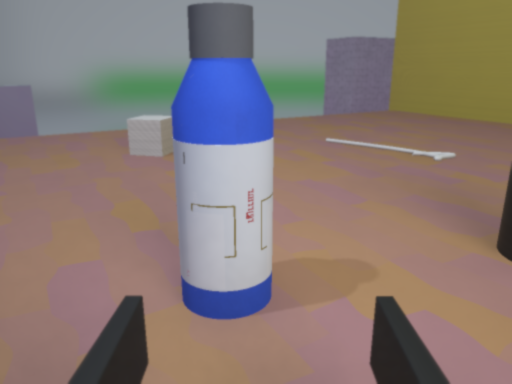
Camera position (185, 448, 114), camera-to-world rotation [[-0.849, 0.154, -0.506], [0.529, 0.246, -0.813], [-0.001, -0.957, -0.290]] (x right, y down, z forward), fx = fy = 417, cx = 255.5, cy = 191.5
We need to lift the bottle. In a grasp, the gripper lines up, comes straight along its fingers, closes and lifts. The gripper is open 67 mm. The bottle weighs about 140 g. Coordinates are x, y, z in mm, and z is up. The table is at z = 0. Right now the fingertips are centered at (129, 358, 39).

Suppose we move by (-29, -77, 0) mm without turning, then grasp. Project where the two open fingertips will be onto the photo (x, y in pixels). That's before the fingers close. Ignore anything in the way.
(155, 228) and (295, 229)

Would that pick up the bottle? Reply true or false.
true

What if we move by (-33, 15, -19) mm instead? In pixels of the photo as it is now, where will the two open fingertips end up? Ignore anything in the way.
(265, 372) and (476, 373)

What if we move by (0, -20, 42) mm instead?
(114, 177) and (333, 177)

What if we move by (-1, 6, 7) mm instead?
(153, 319) and (392, 320)

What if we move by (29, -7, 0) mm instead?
(34, 351) and (278, 352)
